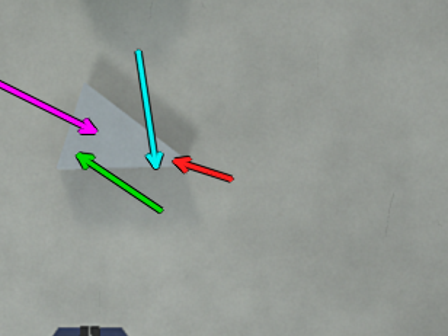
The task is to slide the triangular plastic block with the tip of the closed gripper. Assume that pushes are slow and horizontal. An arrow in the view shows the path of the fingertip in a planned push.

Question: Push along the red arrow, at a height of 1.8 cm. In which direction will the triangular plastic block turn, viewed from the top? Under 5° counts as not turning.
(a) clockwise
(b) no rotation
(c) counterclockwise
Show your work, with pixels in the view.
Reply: The push goes from [230, 178] to [176, 161].
In the view, it goes mostly left.
The center of mass is at [110, 140].
The push's line passes through the center of mass.
Pushing left, through the center of mass, slides it with almost no turn.
Answer: b
